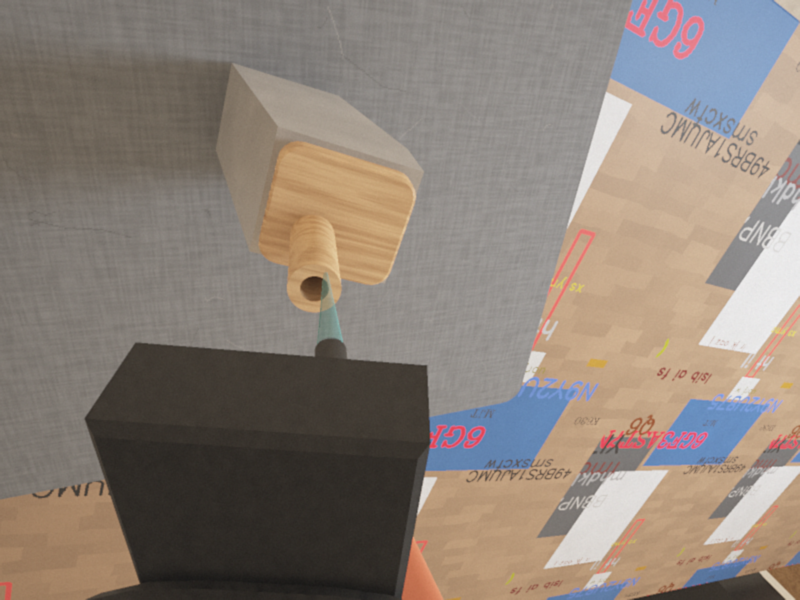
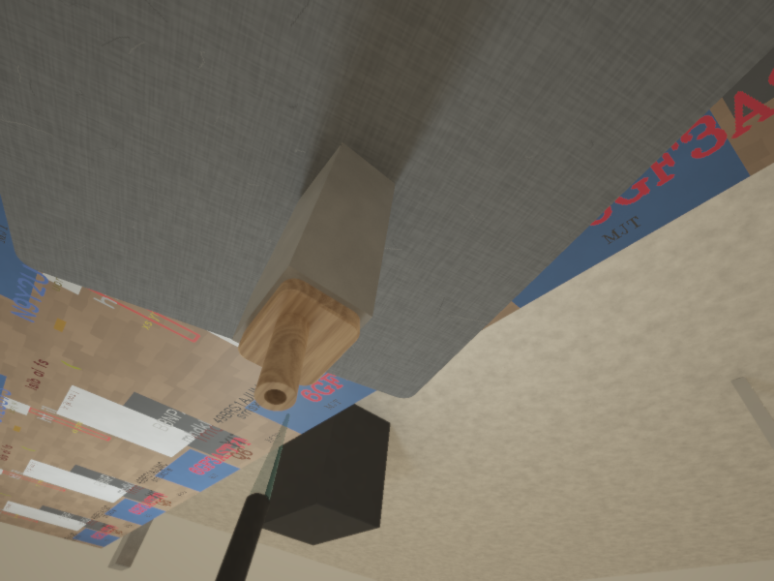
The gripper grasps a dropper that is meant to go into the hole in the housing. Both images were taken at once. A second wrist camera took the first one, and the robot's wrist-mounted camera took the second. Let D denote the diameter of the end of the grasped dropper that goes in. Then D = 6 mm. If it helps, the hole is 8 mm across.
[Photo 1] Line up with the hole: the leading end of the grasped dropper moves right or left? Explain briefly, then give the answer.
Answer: Leading end at (325, 274), hole at (314, 288)
Gap along the axis ≈ 3.6 mm
Pushed straight in, it lands at (325, 268)
Its miss has a component of 11.8 px right
Scale that way ≈ 3.68 px/mm
Offset = 11.8 / 3.68 = 3.2 mm
Answer: Left
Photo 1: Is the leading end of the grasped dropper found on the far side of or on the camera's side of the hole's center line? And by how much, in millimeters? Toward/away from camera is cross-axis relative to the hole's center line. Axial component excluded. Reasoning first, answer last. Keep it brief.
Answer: Photo 1: leading end at (325, 274), hole at (314, 288)
Photo 2: leading end at (288, 414), hole at (275, 397)
Let g be the gap along the axis, d the offset away from photo 1's camera, and s the offset to the right in photo 1
s ≈ 3.2 mm
In photo 1 it looks -3.9 mm out along the axis: 0.45 g + 0.89 d - 0.02 s = -3.9
In photo 2 it looks 5.1 mm out along the axis: 0.75 g - 0.04 d + 0.66 s = 5.1
Solving: g = 3.7 mm, d = -6.2 mm
Answer: Camera's side, 6.2 mm
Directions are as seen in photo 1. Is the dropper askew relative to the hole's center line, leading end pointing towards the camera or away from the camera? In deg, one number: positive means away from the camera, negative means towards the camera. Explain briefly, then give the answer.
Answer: If it were straight, the dropper would be seen about 25° from end-on
It's seen about 32° from end-on
Its back end leans 32 - 25 = 7° away from the camera, so its leading end points towards the camera
Answer: -7
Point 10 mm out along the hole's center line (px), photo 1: (315, 306)
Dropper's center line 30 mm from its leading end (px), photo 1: (330, 344)
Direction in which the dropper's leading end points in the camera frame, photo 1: [-0.16, -0.57, 0.80]
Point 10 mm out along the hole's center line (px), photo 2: (269, 420)
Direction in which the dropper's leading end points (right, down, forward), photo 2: [0.06, -0.51, 0.86]
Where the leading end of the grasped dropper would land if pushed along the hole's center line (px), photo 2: (290, 406)
